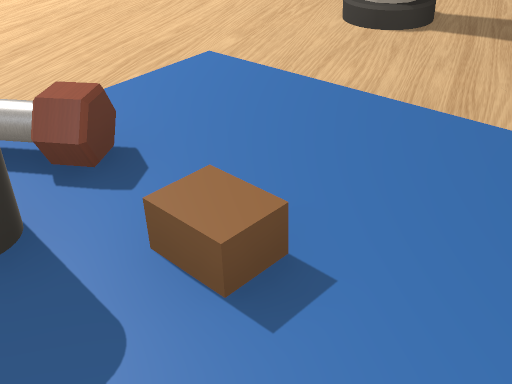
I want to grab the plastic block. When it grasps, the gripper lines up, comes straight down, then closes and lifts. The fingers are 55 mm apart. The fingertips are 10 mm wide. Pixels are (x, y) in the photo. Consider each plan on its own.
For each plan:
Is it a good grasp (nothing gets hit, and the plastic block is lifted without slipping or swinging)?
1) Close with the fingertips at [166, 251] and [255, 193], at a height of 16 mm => Yes
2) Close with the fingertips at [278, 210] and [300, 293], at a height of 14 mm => No
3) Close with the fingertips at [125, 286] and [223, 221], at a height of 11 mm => No
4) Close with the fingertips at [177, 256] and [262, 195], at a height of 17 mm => Yes
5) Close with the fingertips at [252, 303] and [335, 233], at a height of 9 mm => No
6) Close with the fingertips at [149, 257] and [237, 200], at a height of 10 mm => Yes
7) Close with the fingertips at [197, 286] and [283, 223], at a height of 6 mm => Yes
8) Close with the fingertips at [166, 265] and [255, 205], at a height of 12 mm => Yes
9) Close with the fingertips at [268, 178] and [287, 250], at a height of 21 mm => No
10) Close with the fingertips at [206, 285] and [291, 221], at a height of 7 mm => Yes
